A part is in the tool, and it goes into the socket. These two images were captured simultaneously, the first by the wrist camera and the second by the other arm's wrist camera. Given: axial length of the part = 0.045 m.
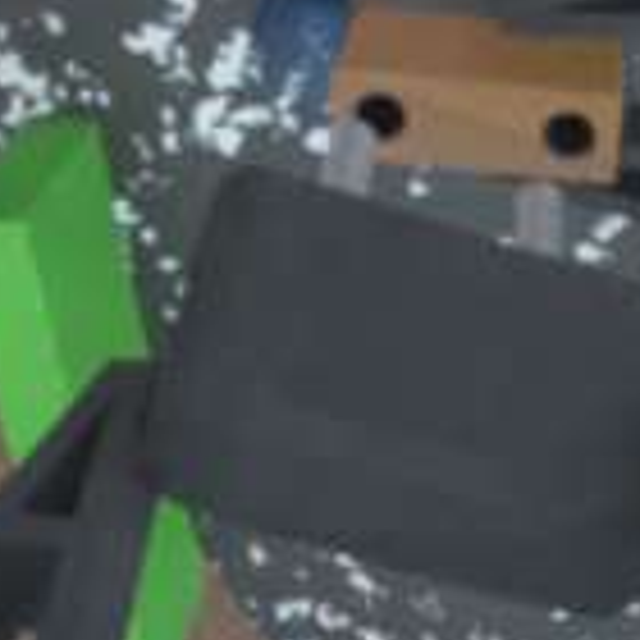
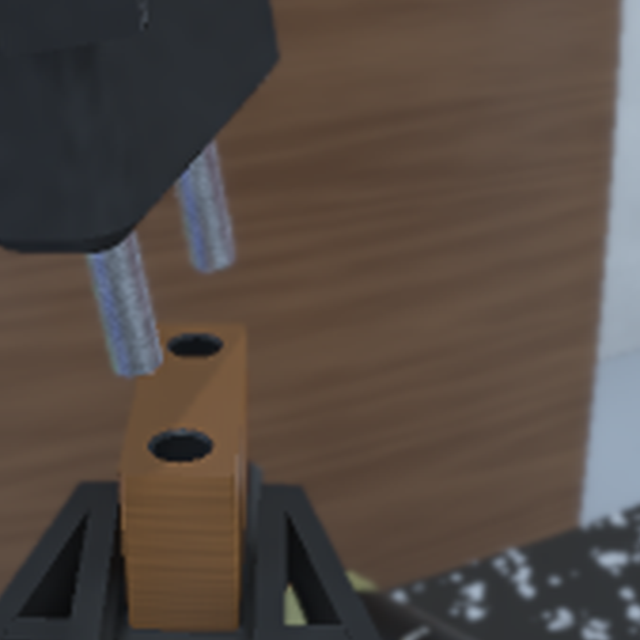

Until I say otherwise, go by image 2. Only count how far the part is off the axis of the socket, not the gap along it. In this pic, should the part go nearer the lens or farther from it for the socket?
Nearer

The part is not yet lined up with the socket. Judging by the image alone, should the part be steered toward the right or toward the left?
Toward the right

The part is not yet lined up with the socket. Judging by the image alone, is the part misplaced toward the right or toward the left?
Toward the left

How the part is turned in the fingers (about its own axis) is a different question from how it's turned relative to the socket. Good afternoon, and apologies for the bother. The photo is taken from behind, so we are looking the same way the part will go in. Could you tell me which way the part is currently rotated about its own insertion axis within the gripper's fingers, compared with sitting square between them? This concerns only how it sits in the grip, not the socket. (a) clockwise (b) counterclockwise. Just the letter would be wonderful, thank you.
a

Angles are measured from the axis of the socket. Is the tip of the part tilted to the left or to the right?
The tip is tilted to the right.

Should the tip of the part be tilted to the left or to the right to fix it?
The tip should be tilted to the left.

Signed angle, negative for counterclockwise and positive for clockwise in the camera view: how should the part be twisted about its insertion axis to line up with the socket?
-17°

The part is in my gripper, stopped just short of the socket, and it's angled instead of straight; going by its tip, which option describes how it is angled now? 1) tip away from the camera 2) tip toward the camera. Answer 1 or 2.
1

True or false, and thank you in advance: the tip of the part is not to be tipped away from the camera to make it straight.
True

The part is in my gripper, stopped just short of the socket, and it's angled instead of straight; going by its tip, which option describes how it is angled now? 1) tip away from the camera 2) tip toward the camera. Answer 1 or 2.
1
